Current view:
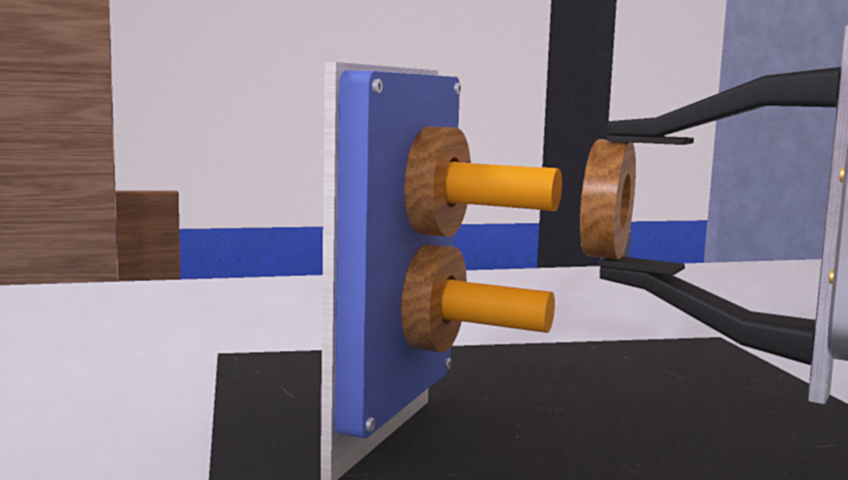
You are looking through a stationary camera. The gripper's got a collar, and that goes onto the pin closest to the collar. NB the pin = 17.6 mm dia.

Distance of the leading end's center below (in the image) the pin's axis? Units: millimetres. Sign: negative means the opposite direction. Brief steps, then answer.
Leading end at [592, 197], pin at [556, 189]
Gap along the axis ≈ 15.3 mm
Pushed straight on, it lands at [555, 195]
Its miss has a component of 5.2 px toward the bottom of the picture
Scale that way ≈ 2.45 px/mm
Offset = 5.2 / 2.45 = 2.1 mm
So: 2.1
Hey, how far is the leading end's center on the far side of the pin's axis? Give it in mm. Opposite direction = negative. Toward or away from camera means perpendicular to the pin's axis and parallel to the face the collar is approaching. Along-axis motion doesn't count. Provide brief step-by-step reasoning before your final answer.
Leading end at [592, 197], pin at [556, 189]
Gap along the axis ≈ 15.3 mm
Pushed straight on, it lands at [555, 195]
Its miss has a component of 0.7 px nearer to the camera
Scale that way ≈ 0.56 px/mm
Offset = 0.7 / 0.56 = 1.2 mm
So: -1.2
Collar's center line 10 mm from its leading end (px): [618, 200]
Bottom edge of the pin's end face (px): [555, 211]
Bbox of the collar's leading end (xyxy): [579, 139, 604, 255]
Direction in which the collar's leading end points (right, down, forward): [-0.92, -0.11, 0.37]
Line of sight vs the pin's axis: 77°
